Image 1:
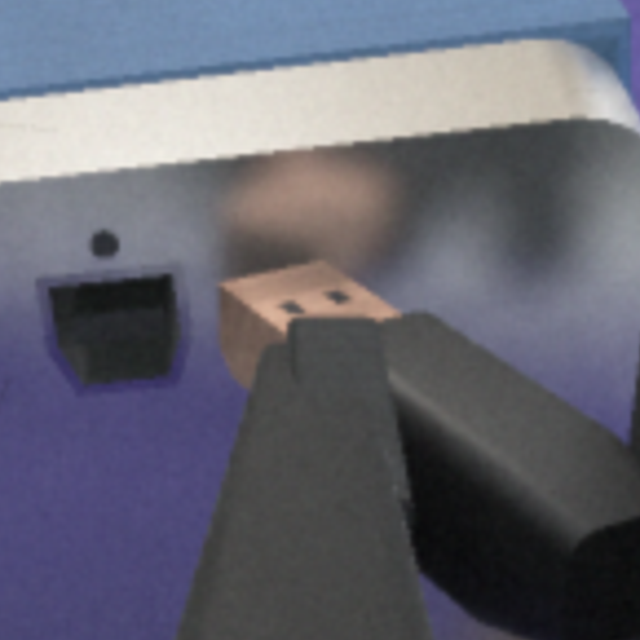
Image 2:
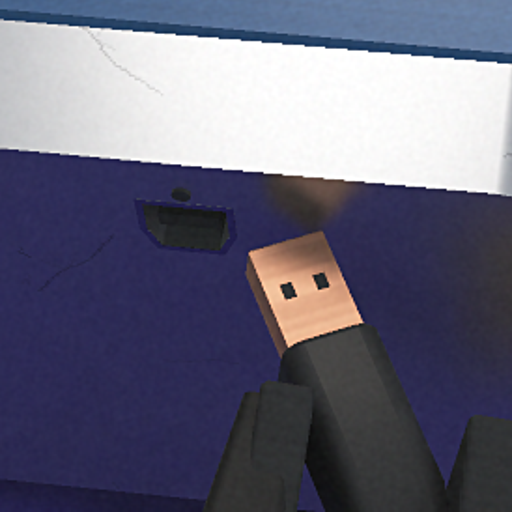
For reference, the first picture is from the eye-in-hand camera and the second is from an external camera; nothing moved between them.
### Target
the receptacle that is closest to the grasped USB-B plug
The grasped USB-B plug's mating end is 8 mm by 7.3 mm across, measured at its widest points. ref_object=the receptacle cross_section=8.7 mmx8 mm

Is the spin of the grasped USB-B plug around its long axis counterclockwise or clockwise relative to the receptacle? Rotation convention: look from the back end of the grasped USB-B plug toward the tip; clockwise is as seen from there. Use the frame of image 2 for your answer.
clockwise

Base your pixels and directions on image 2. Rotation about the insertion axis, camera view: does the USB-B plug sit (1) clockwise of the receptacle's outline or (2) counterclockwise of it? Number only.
1

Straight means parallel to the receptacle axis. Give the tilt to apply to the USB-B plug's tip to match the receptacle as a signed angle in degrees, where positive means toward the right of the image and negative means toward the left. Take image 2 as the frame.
+28.9°

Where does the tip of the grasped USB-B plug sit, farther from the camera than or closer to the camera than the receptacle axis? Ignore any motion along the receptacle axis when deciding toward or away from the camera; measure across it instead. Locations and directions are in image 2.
closer

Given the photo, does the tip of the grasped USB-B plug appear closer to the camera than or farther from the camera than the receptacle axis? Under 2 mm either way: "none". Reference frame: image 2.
closer

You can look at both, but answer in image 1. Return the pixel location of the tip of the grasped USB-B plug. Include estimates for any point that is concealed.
(267, 319)

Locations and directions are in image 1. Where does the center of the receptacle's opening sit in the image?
(118, 331)

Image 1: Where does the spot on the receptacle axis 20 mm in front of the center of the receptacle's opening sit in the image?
(105, 485)

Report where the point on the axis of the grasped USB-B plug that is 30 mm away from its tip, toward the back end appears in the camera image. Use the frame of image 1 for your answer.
(549, 530)

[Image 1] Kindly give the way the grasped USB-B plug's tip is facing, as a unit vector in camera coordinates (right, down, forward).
[-0.46, -0.35, 0.82]

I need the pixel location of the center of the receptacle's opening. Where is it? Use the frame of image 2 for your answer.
(187, 227)

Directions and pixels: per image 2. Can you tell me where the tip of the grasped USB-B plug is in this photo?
(282, 258)

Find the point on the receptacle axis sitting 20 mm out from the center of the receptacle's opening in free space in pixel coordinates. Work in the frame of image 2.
(152, 400)

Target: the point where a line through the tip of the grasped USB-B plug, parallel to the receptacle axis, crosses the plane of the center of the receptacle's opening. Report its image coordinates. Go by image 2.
(286, 230)

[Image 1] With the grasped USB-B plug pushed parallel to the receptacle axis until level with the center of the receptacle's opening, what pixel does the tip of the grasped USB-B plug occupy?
(266, 297)

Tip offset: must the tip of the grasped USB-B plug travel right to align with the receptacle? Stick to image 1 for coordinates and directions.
no

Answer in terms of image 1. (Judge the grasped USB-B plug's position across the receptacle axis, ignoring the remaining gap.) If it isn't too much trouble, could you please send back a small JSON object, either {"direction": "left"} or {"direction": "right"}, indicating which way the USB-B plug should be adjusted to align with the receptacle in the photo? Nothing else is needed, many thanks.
{"direction": "left"}

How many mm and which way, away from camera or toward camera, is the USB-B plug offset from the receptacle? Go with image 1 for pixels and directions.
3 mm toward the camera.
